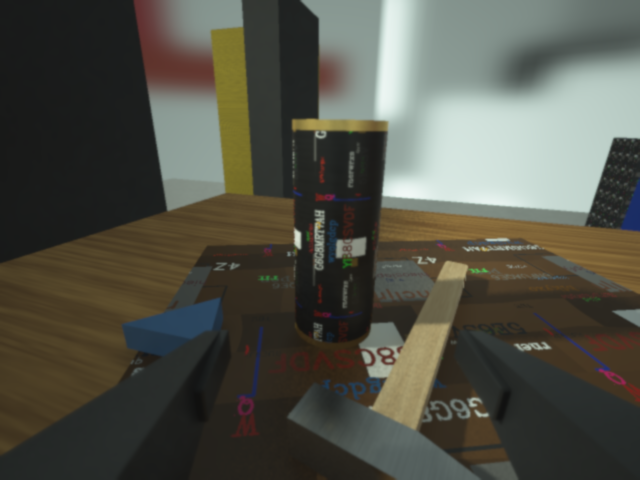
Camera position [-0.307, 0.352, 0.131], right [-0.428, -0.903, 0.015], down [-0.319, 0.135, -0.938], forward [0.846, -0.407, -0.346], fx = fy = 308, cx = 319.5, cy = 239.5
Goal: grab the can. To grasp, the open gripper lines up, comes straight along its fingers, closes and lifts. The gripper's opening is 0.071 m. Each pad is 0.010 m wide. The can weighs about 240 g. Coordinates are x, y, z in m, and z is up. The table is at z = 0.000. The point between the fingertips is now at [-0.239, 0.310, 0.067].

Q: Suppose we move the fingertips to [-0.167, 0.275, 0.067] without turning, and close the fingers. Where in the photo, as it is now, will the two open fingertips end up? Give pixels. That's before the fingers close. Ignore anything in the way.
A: [271, 248] and [398, 249]

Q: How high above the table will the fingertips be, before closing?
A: 0.067 m

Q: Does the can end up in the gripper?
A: No

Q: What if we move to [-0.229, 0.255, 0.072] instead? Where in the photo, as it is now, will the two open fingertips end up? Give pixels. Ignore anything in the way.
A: [363, 281] and [536, 282]

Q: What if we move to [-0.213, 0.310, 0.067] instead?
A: [217, 301] and [401, 302]

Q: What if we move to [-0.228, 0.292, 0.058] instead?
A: [275, 330] and [462, 330]

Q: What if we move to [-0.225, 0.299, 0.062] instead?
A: [255, 323] and [445, 324]
